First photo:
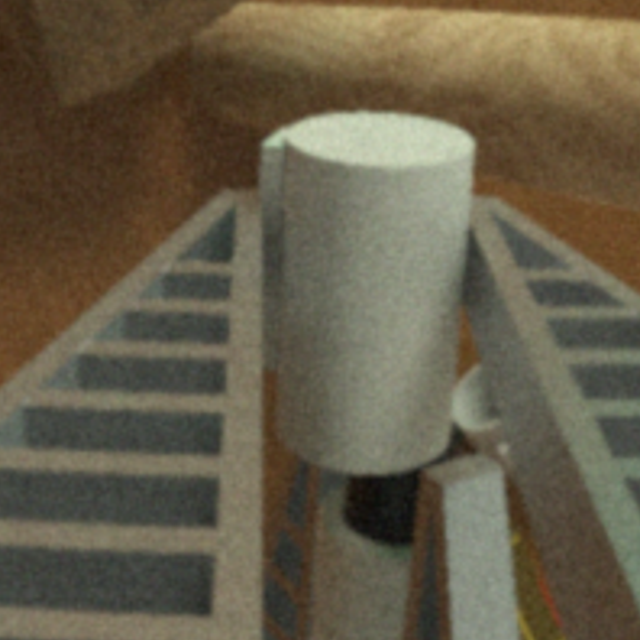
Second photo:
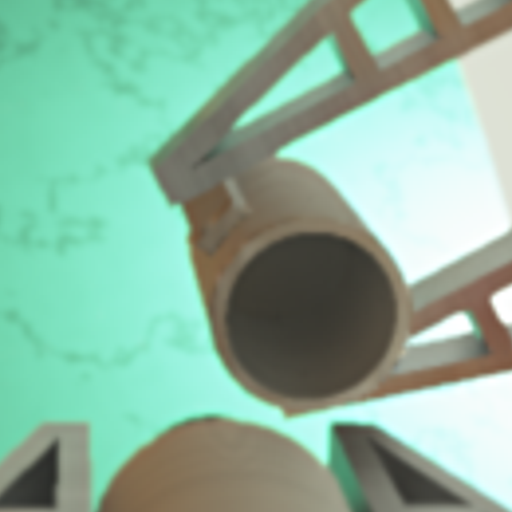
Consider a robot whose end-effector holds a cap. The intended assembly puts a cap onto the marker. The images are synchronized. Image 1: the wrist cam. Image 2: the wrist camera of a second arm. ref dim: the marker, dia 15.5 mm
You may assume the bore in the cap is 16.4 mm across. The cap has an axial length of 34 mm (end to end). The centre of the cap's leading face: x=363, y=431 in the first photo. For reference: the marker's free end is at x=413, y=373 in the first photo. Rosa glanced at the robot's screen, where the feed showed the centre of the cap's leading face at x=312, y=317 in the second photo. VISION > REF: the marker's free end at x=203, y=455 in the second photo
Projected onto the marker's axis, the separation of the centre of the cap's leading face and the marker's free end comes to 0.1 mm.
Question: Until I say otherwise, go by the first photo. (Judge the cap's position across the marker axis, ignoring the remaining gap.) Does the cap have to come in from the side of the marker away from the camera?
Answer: No

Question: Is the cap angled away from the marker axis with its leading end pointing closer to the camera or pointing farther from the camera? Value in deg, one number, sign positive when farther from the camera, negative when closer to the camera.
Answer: 0

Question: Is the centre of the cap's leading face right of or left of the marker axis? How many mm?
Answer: left, 5.4 mm
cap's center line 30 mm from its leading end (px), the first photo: x=378, y=177
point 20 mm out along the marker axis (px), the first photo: x=424, y=220
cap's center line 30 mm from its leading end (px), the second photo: x=275, y=247
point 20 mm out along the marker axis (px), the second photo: x=190, y=392
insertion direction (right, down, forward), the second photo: [0.00, 0.26, -0.97]
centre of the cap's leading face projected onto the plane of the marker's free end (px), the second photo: x=312, y=317
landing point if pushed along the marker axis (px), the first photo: x=363, y=433
